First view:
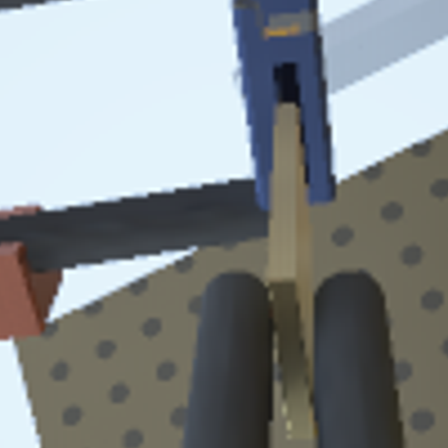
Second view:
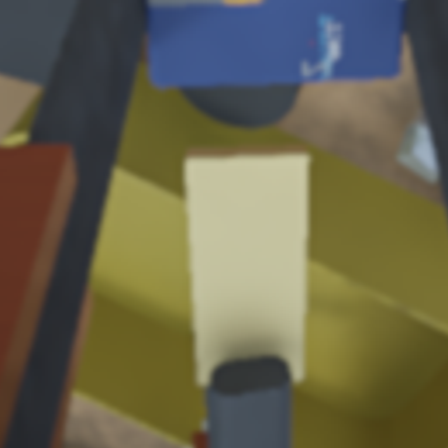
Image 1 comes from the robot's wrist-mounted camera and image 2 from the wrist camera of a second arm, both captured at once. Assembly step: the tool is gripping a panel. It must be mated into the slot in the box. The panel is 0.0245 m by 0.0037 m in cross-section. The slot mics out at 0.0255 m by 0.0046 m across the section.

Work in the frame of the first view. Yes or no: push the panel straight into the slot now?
Yes. It's lined up and straight, so guide it straight in.
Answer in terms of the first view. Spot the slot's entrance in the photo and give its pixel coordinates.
[292, 127]
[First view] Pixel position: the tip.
[293, 169]
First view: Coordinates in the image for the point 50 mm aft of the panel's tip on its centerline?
[292, 299]
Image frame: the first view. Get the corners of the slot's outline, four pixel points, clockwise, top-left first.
[272, 65], [296, 62], [310, 187], [287, 189]
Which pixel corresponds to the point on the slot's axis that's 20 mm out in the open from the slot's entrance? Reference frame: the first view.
[291, 165]
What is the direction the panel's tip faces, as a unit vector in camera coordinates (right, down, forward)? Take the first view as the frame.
[0.02, -0.51, 0.86]
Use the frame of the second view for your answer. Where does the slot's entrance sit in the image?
[244, 62]
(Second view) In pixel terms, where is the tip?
[246, 152]
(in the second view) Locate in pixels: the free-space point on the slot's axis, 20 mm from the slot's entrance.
[245, 145]
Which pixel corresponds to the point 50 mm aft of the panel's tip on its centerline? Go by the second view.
[249, 324]
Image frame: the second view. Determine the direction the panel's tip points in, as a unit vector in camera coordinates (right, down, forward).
[0.00, -0.87, -0.50]
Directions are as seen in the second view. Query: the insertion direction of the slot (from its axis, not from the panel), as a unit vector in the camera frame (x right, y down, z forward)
[0.00, -0.87, -0.50]
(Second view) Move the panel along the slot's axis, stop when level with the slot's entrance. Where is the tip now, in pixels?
[244, 61]
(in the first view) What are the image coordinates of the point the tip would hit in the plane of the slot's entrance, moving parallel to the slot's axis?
[293, 126]
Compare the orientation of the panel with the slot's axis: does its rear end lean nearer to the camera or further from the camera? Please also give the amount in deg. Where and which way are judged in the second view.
0°
